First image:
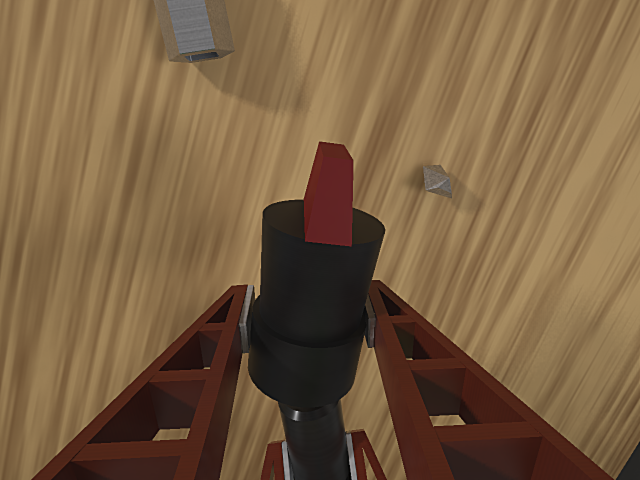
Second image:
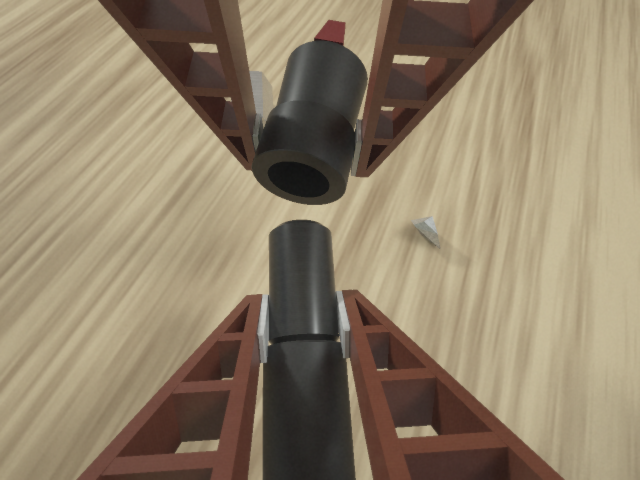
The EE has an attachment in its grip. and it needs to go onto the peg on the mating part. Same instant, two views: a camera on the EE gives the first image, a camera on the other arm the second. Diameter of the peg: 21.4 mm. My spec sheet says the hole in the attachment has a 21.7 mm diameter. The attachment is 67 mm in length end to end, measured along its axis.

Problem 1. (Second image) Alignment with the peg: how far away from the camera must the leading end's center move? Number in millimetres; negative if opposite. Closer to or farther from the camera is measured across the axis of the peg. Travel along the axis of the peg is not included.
6.3

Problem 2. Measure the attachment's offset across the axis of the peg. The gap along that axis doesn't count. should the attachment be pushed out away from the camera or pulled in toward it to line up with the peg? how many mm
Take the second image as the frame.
pushed out away from the camera, 6.3 mm

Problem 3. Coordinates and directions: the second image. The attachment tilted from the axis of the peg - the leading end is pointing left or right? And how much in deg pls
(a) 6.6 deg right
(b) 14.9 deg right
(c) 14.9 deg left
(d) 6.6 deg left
c

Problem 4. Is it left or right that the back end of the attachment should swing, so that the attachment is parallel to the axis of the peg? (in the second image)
left
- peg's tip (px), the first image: [308, 391]
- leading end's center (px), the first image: [302, 366]
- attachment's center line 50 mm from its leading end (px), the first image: [324, 214]
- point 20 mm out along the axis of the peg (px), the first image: [299, 343]
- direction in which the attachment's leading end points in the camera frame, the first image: [-0.14, 0.92, 0.38]
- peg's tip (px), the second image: [300, 230]
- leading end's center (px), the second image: [298, 180]
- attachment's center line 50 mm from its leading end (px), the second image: [327, 74]
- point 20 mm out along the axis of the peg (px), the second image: [298, 180]
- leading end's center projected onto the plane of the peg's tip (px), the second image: [300, 222]
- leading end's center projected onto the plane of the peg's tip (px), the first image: [308, 405]

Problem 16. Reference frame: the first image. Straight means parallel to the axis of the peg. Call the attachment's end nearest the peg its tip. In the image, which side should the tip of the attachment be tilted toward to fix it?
Right
